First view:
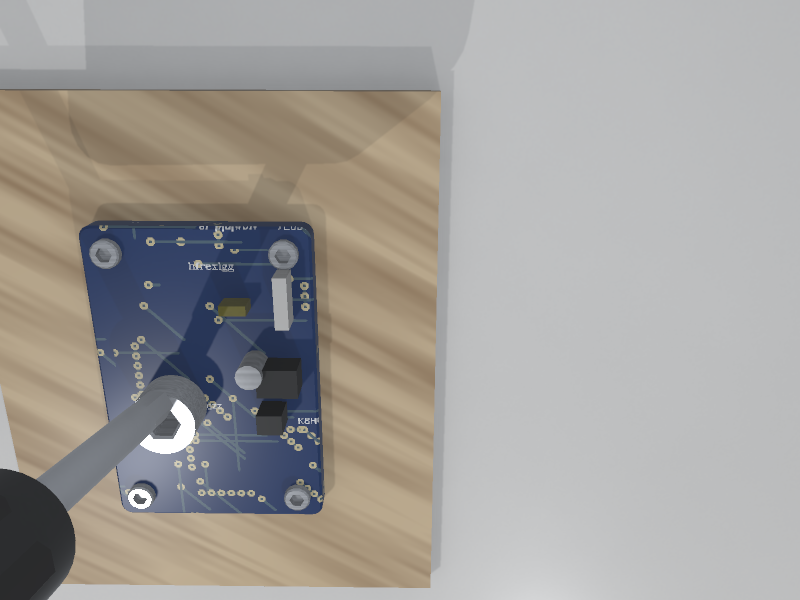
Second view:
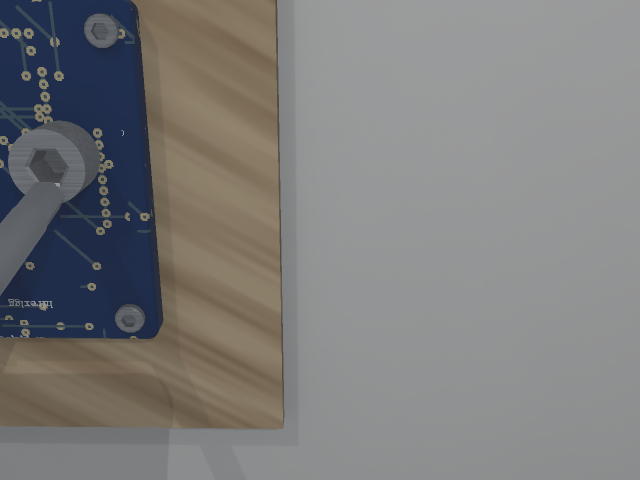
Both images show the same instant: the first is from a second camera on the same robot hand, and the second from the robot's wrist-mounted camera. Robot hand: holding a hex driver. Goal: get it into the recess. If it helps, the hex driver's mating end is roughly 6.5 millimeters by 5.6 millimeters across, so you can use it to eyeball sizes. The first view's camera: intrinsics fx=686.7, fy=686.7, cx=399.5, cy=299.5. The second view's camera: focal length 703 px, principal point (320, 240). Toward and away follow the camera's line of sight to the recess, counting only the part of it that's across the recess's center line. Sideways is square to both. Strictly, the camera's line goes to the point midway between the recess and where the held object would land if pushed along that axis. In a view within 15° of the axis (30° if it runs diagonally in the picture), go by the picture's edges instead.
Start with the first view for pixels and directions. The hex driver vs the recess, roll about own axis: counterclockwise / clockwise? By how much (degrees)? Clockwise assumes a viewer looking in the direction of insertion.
Clockwise, 1°
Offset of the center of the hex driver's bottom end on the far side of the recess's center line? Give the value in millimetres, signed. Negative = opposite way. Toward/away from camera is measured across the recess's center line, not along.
-4
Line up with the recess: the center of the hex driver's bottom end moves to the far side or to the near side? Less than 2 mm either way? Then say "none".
Far side
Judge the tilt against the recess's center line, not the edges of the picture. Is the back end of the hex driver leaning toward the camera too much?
Yes
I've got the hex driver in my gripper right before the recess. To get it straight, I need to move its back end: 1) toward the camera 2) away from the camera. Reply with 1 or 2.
2
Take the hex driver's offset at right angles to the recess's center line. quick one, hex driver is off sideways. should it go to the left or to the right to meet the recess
to the right
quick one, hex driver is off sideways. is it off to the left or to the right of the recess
to the left
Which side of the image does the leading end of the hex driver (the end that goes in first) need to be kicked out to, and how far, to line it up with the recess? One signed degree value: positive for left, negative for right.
6°
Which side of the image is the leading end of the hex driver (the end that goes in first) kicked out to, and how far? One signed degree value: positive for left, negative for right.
-6°
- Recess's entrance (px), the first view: (161, 424)
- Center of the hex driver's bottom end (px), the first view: (158, 404)
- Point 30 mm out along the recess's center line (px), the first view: (99, 516)
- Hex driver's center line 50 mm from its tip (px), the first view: (19, 523)
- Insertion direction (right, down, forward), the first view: [0.01, -0.34, 0.94]
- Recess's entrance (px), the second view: (46, 167)
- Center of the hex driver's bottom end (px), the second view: (48, 194)
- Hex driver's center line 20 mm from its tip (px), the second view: (5, 251)
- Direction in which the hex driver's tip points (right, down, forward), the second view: [0.01, -0.51, 0.86]
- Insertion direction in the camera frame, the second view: [0.01, -0.34, 0.94]
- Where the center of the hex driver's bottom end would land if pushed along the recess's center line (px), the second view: (49, 193)
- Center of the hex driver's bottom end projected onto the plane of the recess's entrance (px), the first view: (159, 402)
